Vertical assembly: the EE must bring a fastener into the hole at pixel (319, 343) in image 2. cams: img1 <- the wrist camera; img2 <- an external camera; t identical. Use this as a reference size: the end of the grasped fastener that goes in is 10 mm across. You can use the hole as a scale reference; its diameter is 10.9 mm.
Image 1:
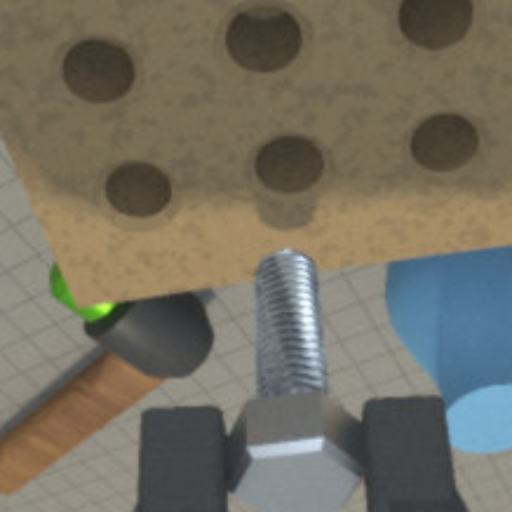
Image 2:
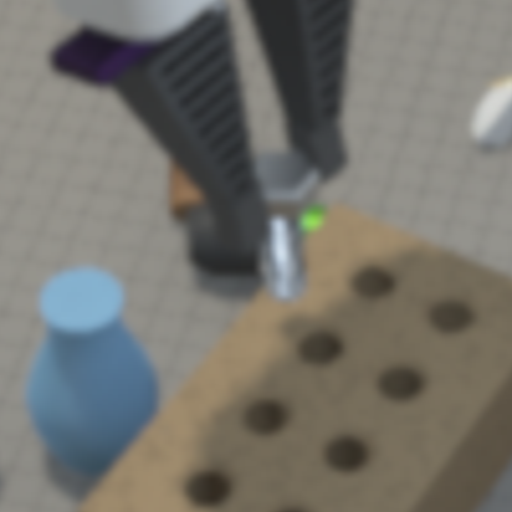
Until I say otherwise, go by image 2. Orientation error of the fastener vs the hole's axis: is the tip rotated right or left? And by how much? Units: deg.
0°

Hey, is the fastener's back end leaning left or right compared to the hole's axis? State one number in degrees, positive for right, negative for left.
0

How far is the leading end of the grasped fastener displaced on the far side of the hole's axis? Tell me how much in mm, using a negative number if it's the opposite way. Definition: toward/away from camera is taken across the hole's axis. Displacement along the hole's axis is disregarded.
8.0

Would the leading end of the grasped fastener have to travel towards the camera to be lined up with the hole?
yes

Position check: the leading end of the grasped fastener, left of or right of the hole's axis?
left

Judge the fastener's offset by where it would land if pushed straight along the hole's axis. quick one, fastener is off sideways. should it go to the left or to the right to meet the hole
to the right
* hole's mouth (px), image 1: (289, 171)
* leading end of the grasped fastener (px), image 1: (286, 272)
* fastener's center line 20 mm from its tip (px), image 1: (290, 369)
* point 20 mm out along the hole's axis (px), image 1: (293, 253)
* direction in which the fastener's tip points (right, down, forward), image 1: [-0.06, -0.73, 0.68]
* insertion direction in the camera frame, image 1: [-0.06, -0.73, 0.68]
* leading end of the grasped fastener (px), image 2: (286, 287)
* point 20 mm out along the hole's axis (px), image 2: (317, 286)
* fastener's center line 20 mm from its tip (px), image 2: (283, 229)
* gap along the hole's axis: 11.3 mm
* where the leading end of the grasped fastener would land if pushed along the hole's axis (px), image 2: (287, 319)
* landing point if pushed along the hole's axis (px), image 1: (284, 226)
